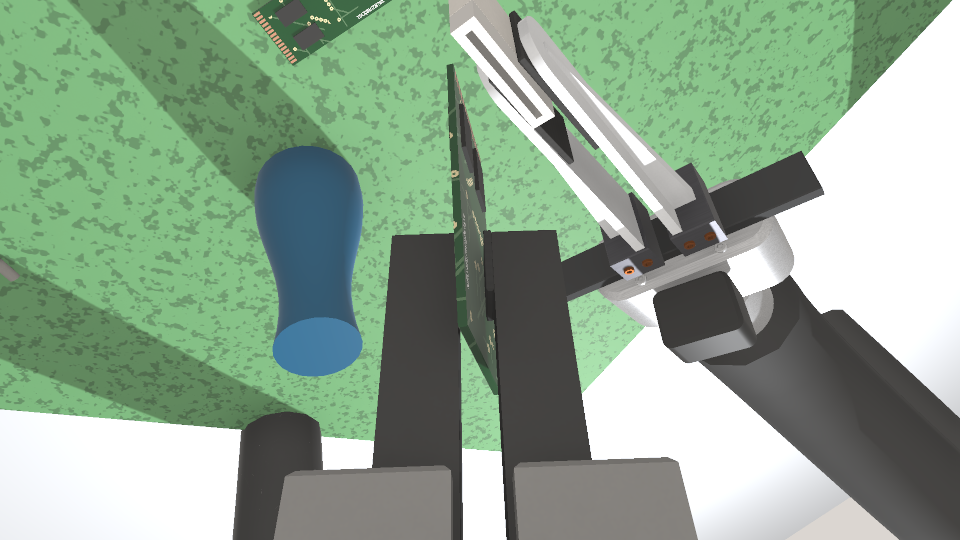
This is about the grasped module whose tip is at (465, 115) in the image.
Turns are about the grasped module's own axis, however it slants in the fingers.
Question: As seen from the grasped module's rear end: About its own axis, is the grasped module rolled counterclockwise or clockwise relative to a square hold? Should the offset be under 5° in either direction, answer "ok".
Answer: counterclockwise
